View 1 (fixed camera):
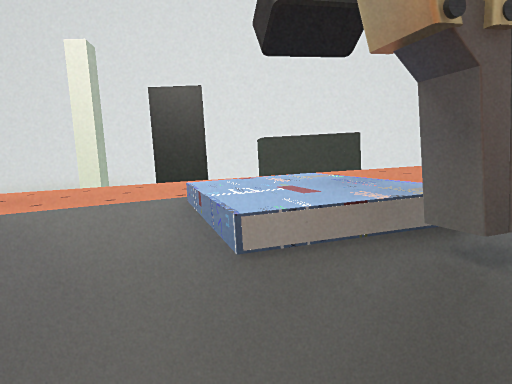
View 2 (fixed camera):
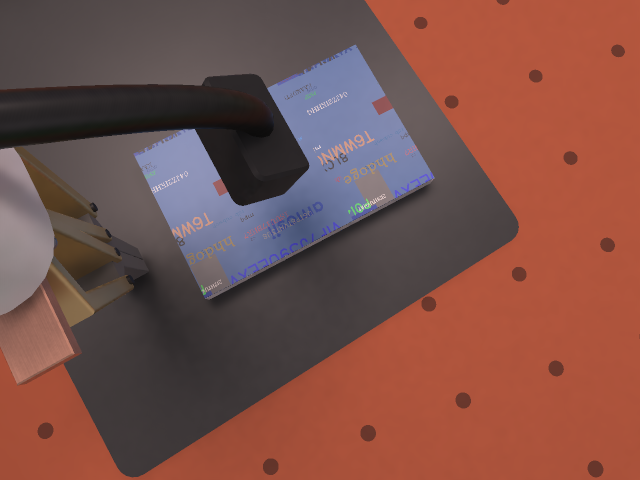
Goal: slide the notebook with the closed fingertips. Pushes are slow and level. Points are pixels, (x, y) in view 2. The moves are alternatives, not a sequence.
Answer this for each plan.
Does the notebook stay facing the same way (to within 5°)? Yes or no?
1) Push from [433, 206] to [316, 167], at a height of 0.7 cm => No
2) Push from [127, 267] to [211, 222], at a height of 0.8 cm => Yes
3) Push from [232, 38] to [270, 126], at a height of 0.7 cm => Yes
